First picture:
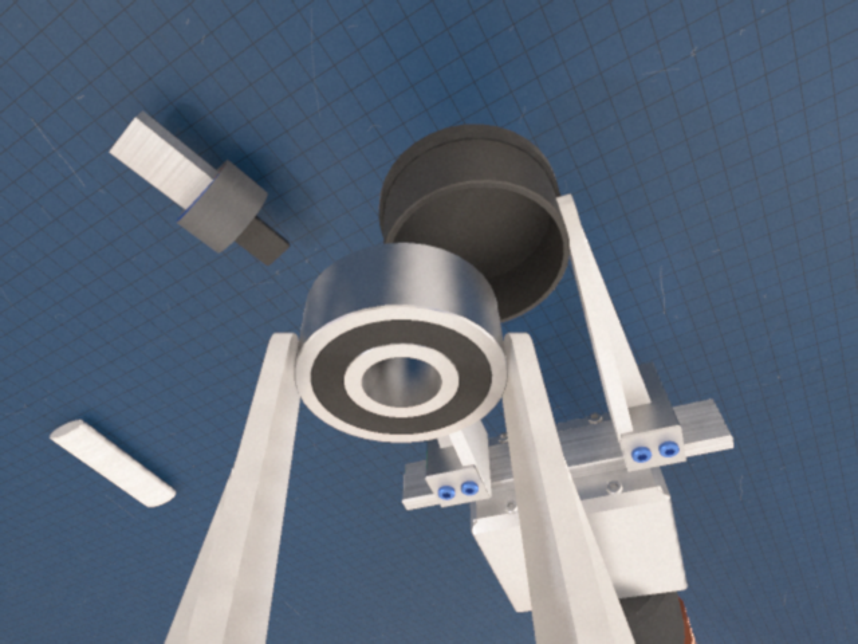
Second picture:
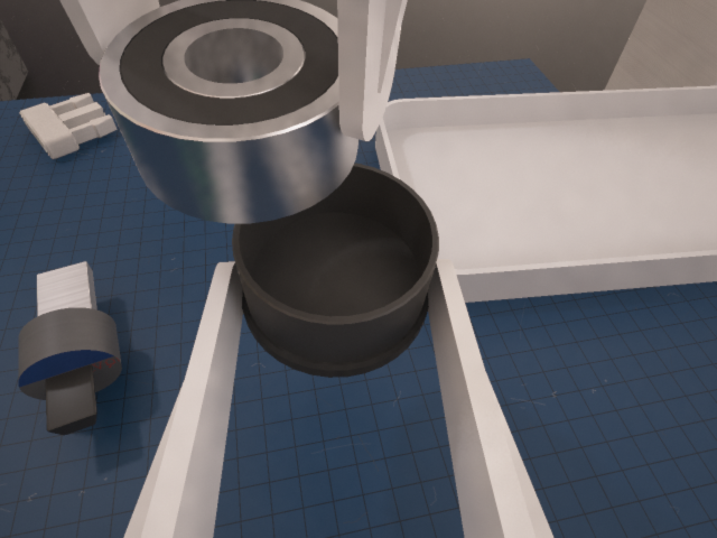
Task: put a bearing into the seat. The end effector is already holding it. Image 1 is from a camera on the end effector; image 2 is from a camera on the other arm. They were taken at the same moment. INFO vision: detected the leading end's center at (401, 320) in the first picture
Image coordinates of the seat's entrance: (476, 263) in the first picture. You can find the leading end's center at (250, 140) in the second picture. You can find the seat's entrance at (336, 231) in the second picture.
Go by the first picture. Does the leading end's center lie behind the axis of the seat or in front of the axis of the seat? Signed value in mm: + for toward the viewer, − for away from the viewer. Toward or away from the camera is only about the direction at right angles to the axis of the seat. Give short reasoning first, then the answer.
The first picture: leading end at (401, 320), seat at (476, 263)
The second picture: leading end at (250, 140), seat at (336, 231)
Let g be the gap along the axis, d the offset away from the first picture's camera, and s the offset to the right in the first picture
s ≈ -17.5 mm
In the first picture it looks 9.4 mm out along the axis: 0.64 g + 0.77 d + 0.08 s = 9.4
In the second picture it looks 16.8 mm out along the axis: 0.63 g - 0.75 d - 0.2 s = 16.8
Solving: g = 19.0 mm, d = -1.8 mm
Answer: 1.8
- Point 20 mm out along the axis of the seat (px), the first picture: (484, 323)
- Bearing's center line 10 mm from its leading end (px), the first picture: (401, 355)
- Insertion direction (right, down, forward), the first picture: [-0.02, -0.70, 0.71]
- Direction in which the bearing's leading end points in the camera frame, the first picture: [-0.02, -0.70, 0.71]
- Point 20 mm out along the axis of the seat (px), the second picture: (337, 161)
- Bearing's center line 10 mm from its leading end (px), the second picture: (241, 94)
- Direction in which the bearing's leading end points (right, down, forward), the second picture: [-0.04, 0.57, 0.82]
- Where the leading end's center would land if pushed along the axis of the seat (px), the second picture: (262, 208)
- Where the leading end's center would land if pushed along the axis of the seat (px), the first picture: (401, 263)

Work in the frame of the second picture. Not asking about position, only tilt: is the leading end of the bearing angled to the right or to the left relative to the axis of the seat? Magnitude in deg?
0 deg

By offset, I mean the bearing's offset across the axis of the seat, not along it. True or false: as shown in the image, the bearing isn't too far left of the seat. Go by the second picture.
False

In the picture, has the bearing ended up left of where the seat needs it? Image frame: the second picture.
Yes
